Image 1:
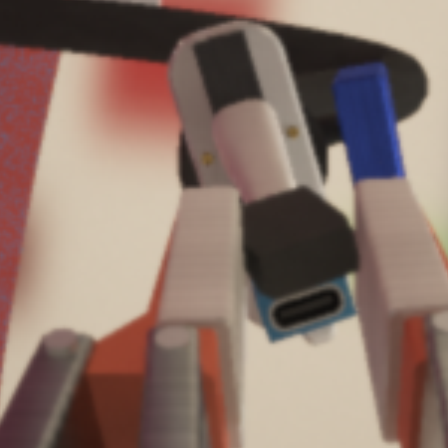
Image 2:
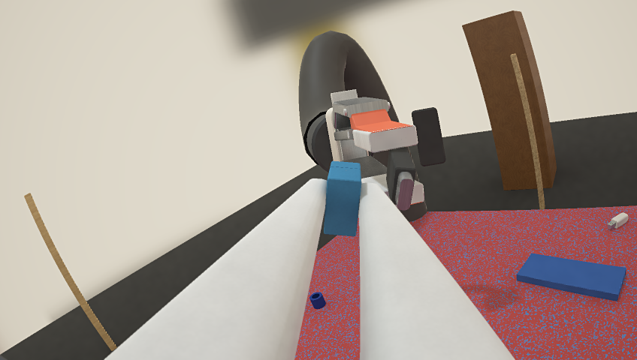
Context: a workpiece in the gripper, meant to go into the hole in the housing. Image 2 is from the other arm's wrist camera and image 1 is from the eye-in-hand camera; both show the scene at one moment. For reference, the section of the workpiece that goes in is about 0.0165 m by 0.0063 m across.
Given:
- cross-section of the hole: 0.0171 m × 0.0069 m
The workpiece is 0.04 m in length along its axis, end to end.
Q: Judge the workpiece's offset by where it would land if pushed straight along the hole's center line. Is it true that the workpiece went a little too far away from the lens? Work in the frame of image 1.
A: No

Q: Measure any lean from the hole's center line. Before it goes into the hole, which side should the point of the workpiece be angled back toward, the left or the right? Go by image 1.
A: It should be angled back toward the right.

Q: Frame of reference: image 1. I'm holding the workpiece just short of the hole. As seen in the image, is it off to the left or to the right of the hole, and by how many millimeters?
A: To the left, 1.4 mm

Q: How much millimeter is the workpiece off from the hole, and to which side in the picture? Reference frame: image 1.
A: 1.4 mm to the left

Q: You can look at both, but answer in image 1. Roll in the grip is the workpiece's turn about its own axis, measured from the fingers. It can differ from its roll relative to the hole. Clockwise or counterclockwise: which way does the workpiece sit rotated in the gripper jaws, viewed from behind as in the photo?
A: Counterclockwise

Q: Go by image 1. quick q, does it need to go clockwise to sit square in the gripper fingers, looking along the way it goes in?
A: yes

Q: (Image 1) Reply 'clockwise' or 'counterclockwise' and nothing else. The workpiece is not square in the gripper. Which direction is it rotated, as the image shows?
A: counterclockwise
